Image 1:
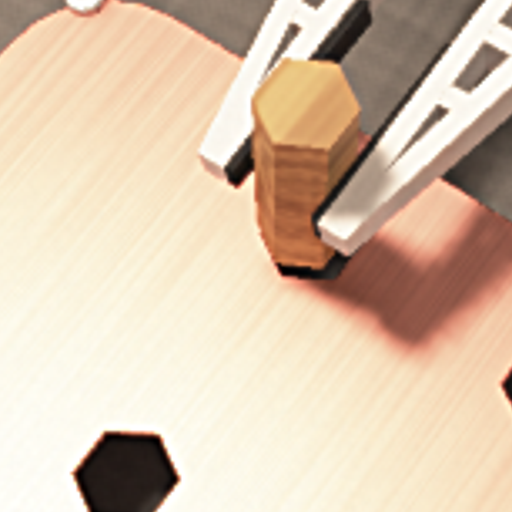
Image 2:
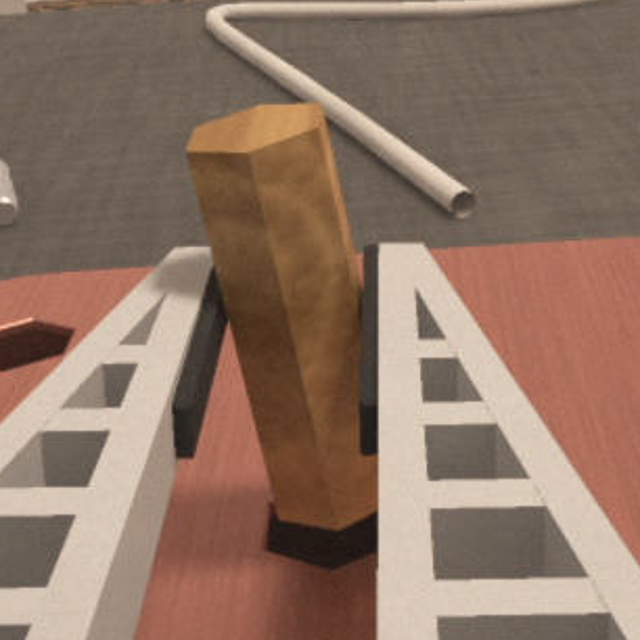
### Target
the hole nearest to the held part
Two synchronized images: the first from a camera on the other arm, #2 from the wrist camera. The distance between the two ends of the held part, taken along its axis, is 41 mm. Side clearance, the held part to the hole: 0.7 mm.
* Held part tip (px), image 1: (303, 227)
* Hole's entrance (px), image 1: (312, 236)
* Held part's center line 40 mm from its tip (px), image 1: (306, 106)
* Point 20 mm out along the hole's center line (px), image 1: (299, 175)
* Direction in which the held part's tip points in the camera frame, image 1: [-0.10, 0.29, 0.95]
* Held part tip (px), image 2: (340, 488)
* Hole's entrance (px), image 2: (333, 521)
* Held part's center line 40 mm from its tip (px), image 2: (257, 137)
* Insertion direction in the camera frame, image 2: [0.06, 0.96, 0.29]
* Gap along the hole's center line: 3.4 mm
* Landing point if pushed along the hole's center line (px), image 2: (342, 516)
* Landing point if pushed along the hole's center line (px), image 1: (305, 237)
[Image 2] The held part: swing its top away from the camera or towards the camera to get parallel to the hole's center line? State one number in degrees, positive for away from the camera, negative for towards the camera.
0.4
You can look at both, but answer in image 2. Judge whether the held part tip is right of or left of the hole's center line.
Right
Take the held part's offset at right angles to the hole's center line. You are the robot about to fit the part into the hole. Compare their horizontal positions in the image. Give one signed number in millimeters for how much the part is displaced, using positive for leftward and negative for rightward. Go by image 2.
-1.0 mm
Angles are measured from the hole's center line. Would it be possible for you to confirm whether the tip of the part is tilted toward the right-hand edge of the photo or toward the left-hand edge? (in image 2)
It is tilted toward the right-hand edge.
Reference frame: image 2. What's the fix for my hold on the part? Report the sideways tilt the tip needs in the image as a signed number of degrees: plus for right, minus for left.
-7.4°
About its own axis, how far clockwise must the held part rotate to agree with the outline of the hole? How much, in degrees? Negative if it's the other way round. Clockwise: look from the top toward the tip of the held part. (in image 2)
0.0
